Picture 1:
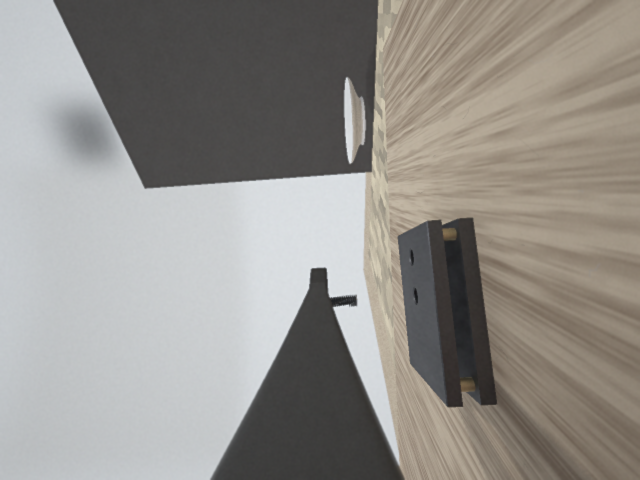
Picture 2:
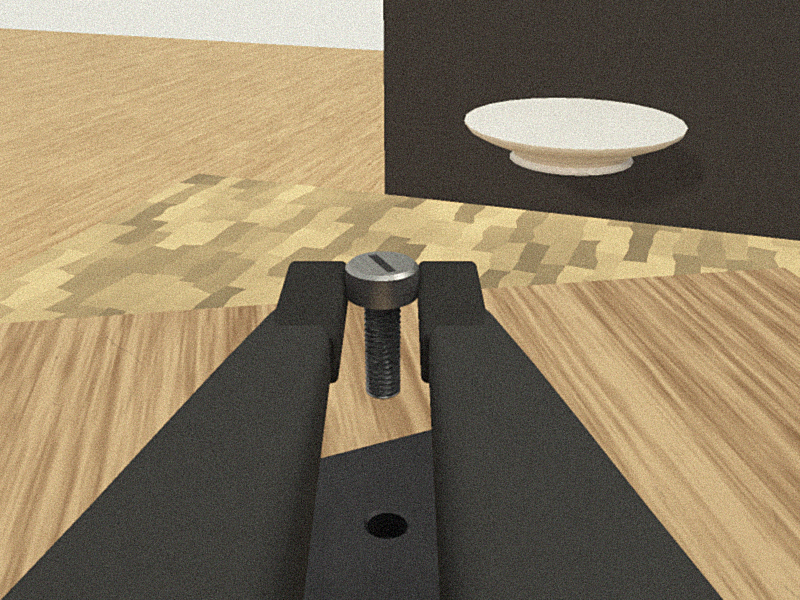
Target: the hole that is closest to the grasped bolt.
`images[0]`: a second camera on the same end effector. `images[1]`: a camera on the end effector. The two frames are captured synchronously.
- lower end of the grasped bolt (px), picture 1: [357, 300]
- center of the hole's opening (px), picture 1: [415, 295]
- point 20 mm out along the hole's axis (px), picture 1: [372, 298]
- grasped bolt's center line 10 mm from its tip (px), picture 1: [335, 301]
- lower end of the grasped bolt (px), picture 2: [383, 390]
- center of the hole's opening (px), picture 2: [387, 523]
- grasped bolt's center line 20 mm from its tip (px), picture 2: [382, 280]
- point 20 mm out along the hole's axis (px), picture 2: [386, 428]
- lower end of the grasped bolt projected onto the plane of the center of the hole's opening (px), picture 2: [384, 522]
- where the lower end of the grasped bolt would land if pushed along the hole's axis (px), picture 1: [415, 296]
